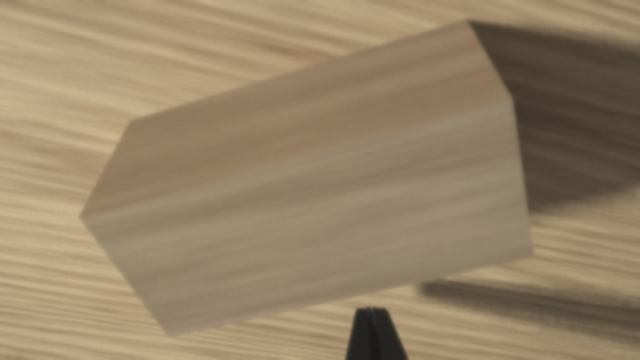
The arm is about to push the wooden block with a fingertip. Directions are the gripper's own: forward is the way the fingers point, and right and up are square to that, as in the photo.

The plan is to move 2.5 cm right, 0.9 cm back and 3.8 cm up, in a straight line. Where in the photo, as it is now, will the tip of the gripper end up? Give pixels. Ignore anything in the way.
(535, 204)

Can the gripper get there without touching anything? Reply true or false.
false

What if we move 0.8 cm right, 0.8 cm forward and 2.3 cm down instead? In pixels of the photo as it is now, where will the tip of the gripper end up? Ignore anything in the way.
(395, 350)

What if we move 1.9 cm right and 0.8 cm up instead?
(460, 290)

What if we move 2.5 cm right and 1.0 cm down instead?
(480, 342)
